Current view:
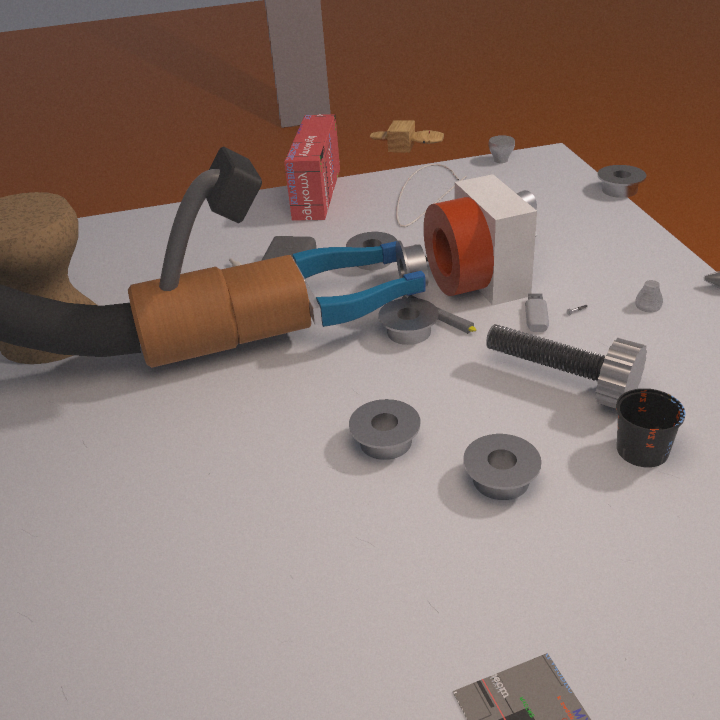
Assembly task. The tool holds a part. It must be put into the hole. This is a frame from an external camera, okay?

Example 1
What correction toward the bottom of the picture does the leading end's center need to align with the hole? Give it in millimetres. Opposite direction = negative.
-7
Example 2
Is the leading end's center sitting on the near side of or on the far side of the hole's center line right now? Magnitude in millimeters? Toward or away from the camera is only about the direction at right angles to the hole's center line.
Hard to tell from this view: somewhere between 12 mm to the near side and 1 mm to the near side. A closer look or another angle would help.
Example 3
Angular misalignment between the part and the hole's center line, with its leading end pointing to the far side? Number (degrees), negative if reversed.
-8
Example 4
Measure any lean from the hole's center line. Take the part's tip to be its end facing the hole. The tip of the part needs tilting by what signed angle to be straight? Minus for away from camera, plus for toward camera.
-8°
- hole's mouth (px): (442, 252)
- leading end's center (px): (423, 265)
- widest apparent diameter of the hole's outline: 45 px
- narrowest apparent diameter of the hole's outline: 15 px
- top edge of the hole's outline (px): (437, 230)
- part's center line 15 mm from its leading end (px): (405, 268)
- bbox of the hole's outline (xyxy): [433, 229, 451, 274]
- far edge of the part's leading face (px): (419, 266)
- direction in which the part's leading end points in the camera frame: [0.98, -0.19, 0.08]
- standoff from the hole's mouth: 21 mm
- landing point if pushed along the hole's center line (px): (445, 260)
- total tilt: 8°
